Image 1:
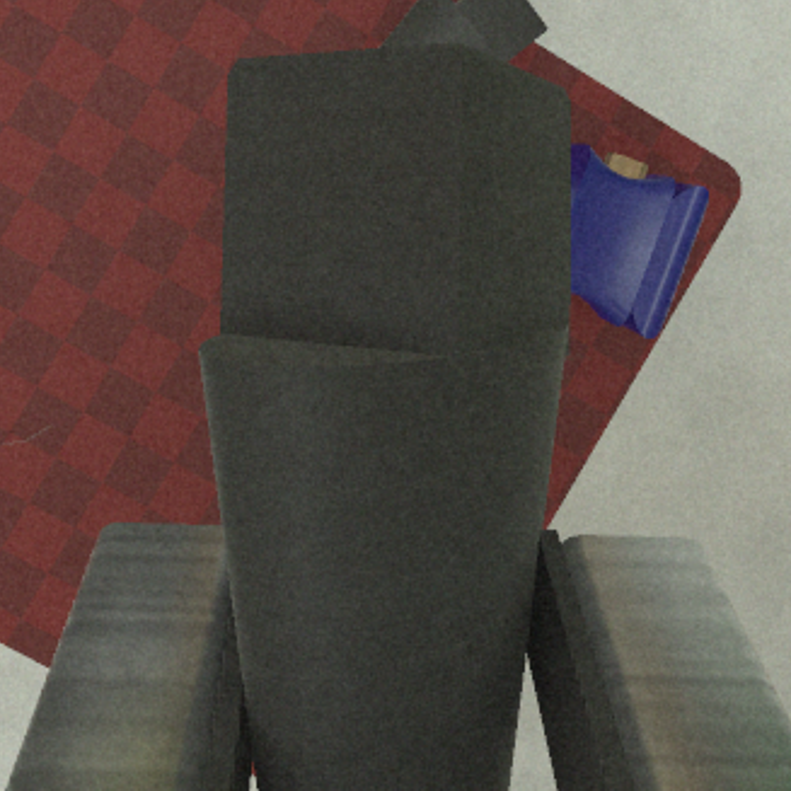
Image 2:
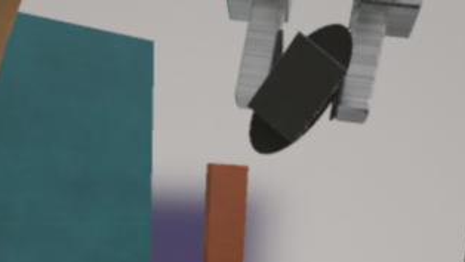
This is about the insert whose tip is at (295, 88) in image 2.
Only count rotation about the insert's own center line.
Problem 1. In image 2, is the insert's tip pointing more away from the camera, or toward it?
toward

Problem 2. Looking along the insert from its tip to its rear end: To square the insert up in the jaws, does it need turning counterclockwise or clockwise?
counterclockwise

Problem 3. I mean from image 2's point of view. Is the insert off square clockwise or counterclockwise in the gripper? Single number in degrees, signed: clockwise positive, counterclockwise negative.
29

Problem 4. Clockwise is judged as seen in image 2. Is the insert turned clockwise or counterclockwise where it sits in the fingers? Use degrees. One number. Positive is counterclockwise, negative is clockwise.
-29
